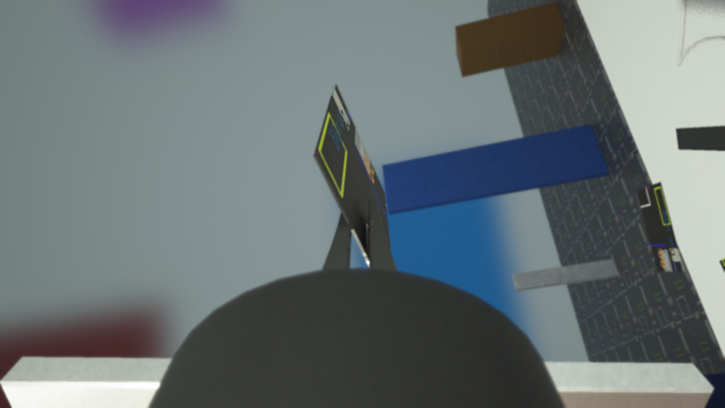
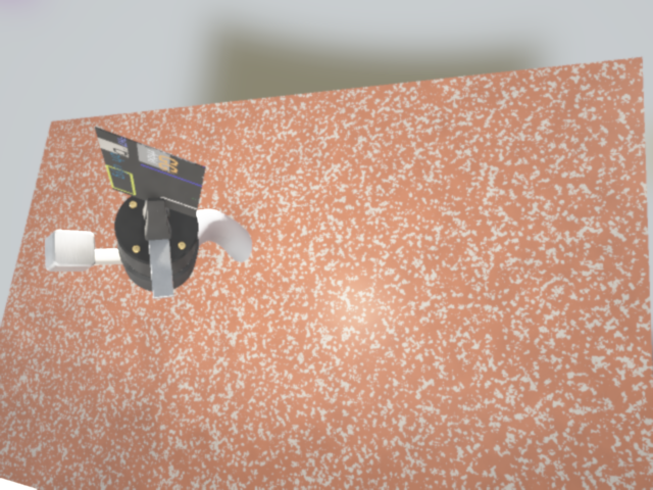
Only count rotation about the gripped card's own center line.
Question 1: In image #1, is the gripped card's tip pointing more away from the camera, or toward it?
Away
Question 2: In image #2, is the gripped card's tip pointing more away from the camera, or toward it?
Toward
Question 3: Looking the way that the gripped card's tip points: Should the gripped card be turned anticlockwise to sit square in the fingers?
No
